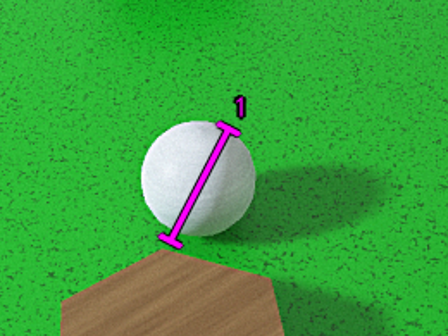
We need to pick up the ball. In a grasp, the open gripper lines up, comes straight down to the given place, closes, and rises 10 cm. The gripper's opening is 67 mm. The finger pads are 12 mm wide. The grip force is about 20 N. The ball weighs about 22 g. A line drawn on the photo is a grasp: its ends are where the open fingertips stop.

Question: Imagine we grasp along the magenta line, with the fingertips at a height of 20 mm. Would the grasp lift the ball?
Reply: Yes
